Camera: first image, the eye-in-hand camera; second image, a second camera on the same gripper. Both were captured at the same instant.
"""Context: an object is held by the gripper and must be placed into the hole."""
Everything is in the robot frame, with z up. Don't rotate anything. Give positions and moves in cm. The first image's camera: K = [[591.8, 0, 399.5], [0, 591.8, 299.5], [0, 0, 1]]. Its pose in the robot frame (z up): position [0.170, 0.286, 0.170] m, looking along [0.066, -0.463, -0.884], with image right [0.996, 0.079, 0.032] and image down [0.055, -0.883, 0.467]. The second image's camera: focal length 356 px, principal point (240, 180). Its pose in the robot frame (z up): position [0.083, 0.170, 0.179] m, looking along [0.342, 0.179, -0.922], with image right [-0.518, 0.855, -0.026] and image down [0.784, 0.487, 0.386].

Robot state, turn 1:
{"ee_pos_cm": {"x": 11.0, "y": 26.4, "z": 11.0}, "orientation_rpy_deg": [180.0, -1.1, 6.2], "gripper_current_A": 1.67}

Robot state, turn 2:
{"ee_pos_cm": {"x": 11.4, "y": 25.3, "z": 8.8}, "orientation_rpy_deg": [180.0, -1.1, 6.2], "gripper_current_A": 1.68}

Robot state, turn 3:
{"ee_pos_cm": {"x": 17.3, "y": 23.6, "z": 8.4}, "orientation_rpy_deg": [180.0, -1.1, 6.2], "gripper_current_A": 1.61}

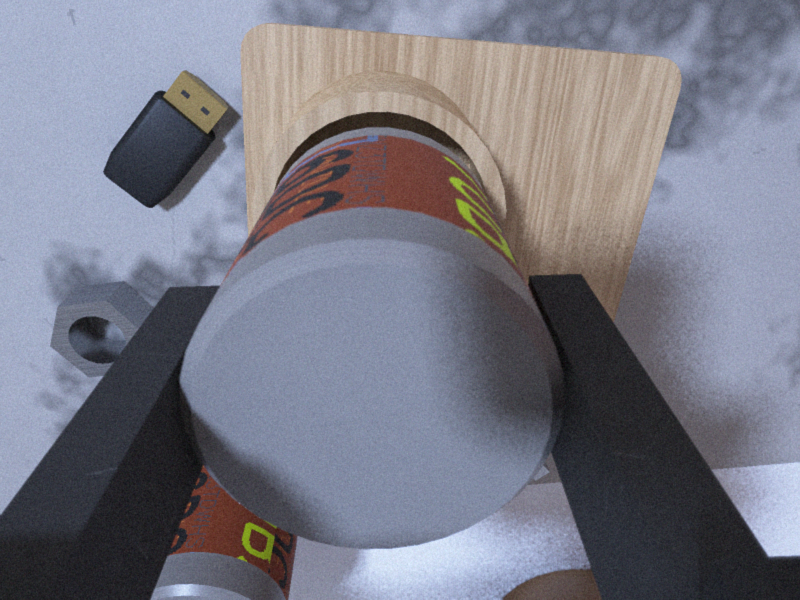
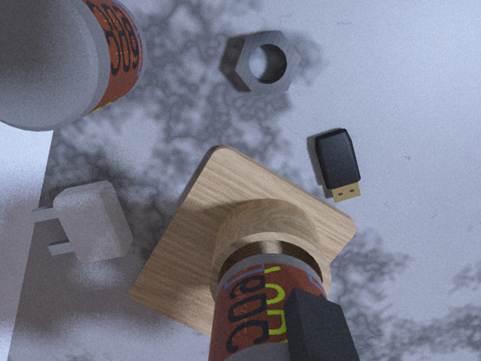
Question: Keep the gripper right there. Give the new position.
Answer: {"x": 17.3, "y": 23.6, "z": 8.4}
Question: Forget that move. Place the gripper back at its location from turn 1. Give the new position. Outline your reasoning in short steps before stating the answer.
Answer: Now at {"x": 17.3, "y": 23.6, "z": 8.4}
Move by {"x": -6.3, "y": 2.8, "z": 2.6}
x: 17.3 - 6.3 = 11.0
y: 23.6 + 2.8 = 26.4
z: 8.4 + 2.6 = 11.0
Answer: {"x": 11.0, "y": 26.4, "z": 11.0}
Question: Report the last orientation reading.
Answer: [180.0, -1.1, 6.2]
